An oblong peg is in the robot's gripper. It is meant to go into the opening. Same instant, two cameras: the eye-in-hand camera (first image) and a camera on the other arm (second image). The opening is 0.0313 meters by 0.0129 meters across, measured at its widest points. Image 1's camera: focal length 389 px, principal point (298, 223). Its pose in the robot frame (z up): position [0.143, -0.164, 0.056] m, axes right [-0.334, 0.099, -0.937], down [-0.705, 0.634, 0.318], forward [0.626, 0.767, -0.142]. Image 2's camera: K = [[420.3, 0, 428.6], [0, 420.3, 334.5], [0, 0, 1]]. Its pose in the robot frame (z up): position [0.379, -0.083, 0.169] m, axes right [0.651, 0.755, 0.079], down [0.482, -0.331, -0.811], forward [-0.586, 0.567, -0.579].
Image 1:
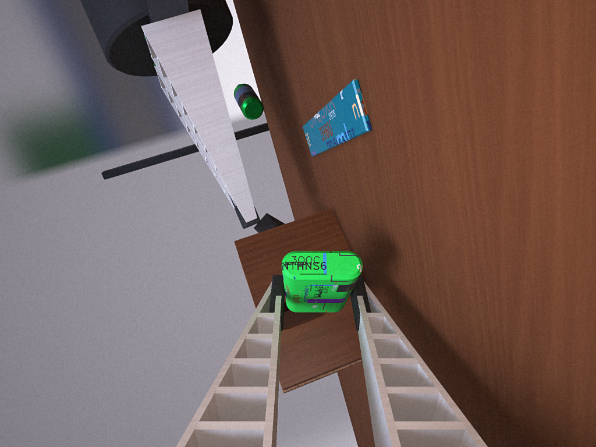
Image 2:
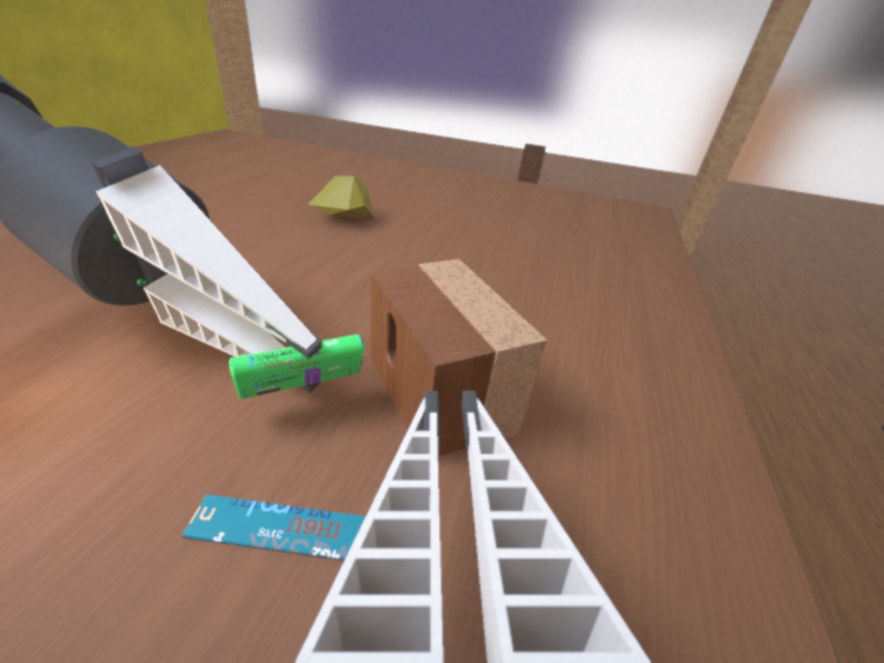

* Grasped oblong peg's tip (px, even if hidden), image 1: (315, 302)
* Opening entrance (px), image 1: (301, 309)
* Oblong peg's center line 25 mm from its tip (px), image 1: (317, 289)
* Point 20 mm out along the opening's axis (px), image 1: (301, 300)
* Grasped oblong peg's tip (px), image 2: (360, 354)
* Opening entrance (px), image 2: (391, 340)
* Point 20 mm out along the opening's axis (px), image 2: (353, 348)
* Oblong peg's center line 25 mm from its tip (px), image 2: (311, 364)
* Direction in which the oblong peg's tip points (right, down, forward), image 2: [0.91, -0.18, 0.38]
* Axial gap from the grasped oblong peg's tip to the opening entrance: 15.9 mm
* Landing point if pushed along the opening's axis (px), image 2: (389, 348)
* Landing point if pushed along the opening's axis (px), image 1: (314, 308)
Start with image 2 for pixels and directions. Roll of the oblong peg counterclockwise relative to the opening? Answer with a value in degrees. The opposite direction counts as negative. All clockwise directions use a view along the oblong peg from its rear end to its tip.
-20.4
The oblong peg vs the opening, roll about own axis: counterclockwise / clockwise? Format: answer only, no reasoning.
Clockwise
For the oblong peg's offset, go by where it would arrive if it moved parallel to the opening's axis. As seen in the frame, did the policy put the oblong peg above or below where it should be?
Below
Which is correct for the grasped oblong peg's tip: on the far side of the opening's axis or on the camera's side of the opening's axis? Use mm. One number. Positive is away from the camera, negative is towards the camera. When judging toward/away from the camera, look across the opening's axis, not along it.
5.7
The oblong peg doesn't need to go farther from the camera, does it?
No, it doesn't.
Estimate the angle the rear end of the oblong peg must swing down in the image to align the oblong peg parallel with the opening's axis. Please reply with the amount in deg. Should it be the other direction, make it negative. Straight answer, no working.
0.0
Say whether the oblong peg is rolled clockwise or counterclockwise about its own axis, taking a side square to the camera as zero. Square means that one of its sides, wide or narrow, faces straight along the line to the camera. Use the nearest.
Counterclockwise
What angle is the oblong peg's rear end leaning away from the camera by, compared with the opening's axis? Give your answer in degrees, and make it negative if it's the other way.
0.0
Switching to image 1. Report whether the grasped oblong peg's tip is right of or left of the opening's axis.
Right
